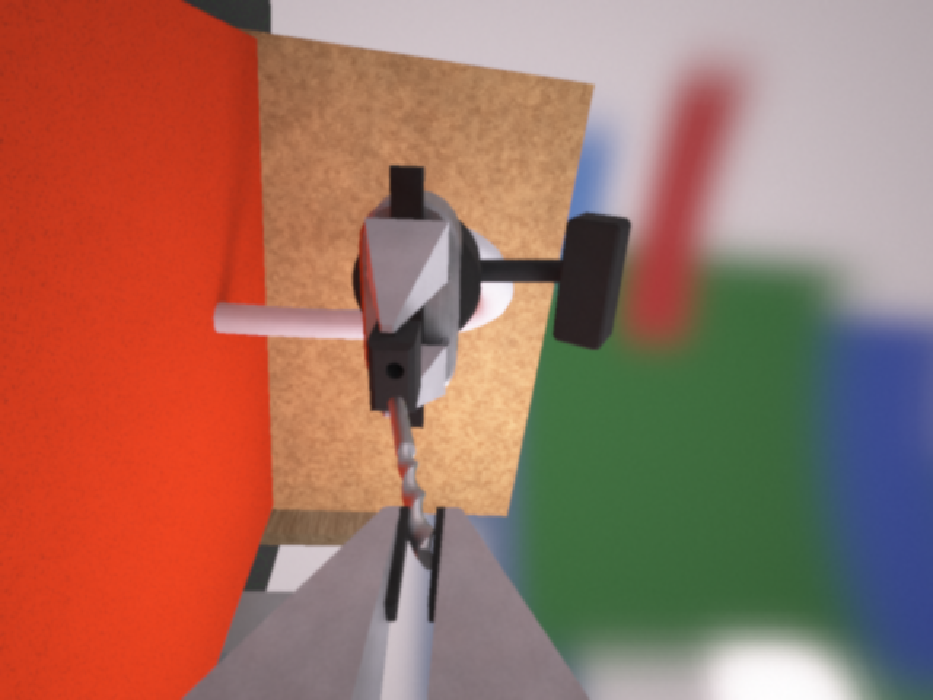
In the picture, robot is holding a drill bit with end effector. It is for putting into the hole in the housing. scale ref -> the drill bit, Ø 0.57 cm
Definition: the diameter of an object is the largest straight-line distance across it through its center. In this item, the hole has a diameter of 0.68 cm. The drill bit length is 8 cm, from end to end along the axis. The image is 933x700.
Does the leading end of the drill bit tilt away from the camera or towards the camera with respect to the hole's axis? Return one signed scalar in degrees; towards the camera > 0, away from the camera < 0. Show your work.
Leading end at (396, 403)
50 mm back along its center line: (410, 478)
If it were straight, that would be at (368, 506)
The difference has a component of 33.1 px towards the camera
At about 3.14 px/mm, that's 33.1 / 3.14 = 10.5 mm
Its rear end leans asin(10.5 / 50) = 12° that way, so its leading end points away from the camera
So: -12
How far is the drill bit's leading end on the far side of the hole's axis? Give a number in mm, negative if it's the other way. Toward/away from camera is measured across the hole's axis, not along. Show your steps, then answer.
Leading end at (396, 403), hole at (394, 371)
Gap along the axis ≈ 11.2 mm
Pushed straight in, it lands at (400, 387)
Its miss has a component of 14.2 px away from the camera
Scale that way ≈ 2.44 px/mm
Offset = 14.2 / 2.44 = 5.8 mm
So: 5.8
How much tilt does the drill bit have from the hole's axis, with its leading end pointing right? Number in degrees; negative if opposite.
-9
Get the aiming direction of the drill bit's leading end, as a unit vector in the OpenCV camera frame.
[-0.20, -0.27, 0.94]
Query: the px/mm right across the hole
2.8
